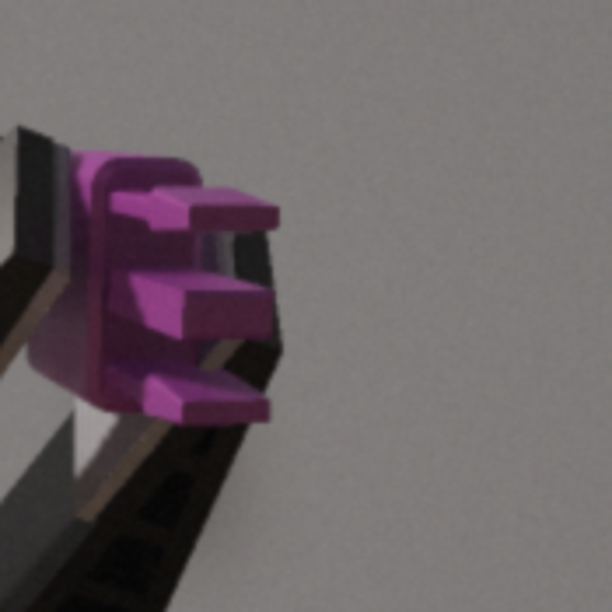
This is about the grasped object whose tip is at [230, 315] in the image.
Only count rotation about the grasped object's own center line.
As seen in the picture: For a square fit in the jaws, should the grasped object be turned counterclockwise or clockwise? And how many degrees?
19.5° clockwise

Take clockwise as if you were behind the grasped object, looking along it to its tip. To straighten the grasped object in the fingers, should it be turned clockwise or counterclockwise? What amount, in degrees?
19.5° counterclockwise

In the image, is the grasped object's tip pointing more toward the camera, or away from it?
Toward
